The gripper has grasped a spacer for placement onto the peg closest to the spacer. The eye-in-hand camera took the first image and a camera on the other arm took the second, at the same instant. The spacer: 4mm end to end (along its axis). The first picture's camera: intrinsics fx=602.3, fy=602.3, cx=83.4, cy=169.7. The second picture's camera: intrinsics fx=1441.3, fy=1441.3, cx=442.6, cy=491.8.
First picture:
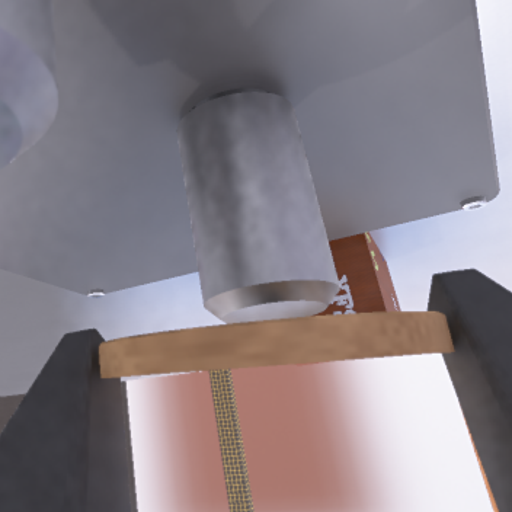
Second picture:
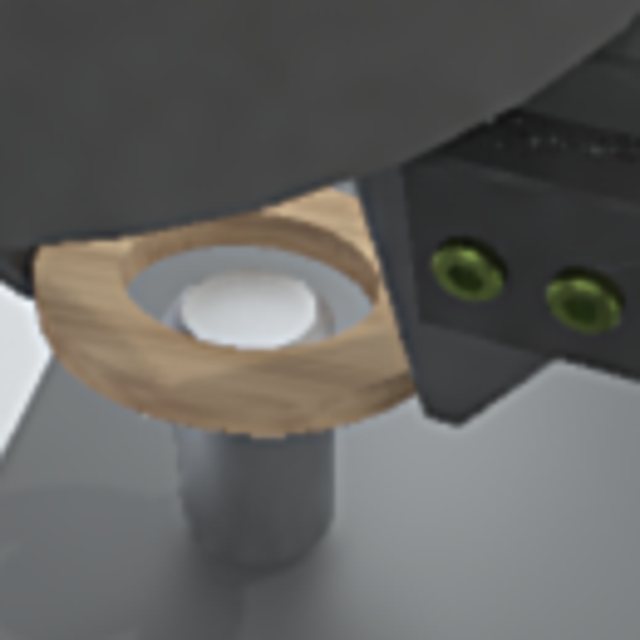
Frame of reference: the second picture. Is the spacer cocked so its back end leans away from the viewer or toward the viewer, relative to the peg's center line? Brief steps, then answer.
If it were straight, the spacer would be seen about 52° from end-on
It's seen about 57° from end-on
Its back end leans 57 - 52 = 5° away from the viewer, so its leading end points toward the viewer
Answer: Away
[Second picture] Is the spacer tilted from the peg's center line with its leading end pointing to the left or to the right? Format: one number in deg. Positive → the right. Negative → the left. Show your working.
Leading end at [250, 310]
10 mm back along its center line: [255, 220]
If it were straight, that would be at [245, 225]
The difference has a component of 9.5 px to the right
At about 10.79 px/mm, that's 9.5 / 10.79 = 0.9 mm
Its back end leans asin(0.9 / 10) = 5° that way, so its leading end points to the left
Answer: -5
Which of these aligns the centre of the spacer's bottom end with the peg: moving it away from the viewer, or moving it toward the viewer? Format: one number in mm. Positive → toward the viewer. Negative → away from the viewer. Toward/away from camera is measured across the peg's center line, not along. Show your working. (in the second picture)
The second picture: leading end at [250, 310], peg at [249, 308]
The first picture: leading end at [260, 331], peg at [273, 313]
Let g be the gap along the axis, d the offset away from the second picture's camera, and s the offset to the right in the second picture
s ≈ 0.1 mm
In the second picture it looks -0.2 mm out along the axis: 0.79 g + 0.61 d = -0.2
In the first picture it looks 1.9 mm out along the axis: 0.98 g + 0.17 d + 0.1 s = 1.9
Solving: g = 2.6 mm, d = -3.6 mm
Answer: -3.6
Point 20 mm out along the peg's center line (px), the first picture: [308, 486]
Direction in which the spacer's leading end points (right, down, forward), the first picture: [-0.07, -0.94, 0.33]
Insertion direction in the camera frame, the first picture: [-0.07, -0.90, 0.44]
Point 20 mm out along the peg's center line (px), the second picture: [240, 133]
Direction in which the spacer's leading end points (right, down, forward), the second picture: [-0.13, 0.77, 0.63]
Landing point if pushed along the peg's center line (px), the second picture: [251, 331]
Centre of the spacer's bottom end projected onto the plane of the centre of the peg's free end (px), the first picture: [256, 310]
